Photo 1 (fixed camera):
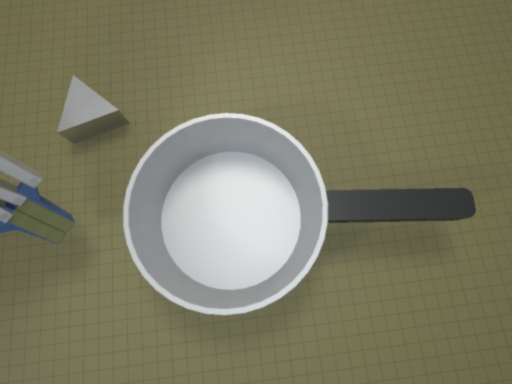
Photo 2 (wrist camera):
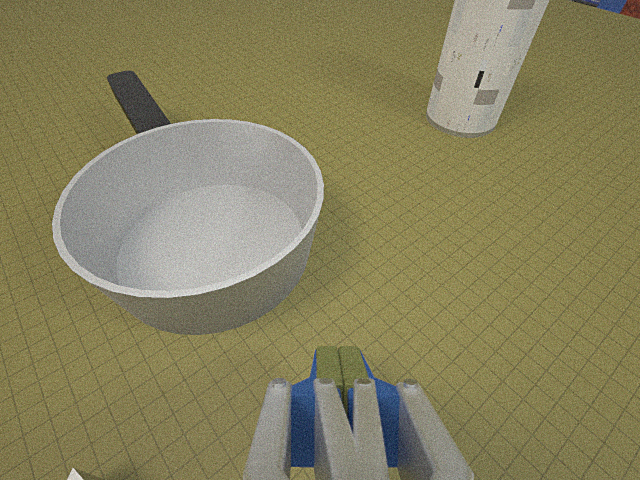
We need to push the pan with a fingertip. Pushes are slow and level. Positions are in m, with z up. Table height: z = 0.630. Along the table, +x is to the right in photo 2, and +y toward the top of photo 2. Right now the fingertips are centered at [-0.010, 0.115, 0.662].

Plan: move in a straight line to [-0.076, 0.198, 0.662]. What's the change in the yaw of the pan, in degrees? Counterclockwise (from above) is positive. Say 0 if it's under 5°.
0

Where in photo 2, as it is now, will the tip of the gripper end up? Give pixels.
[218, 230]

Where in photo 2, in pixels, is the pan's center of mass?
[204, 221]

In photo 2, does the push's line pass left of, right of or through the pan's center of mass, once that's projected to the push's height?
Through it

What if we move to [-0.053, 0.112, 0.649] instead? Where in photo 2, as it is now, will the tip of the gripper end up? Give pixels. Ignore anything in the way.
[239, 392]

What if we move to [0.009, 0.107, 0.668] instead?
[386, 391]

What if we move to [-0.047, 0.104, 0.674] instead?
[243, 392]
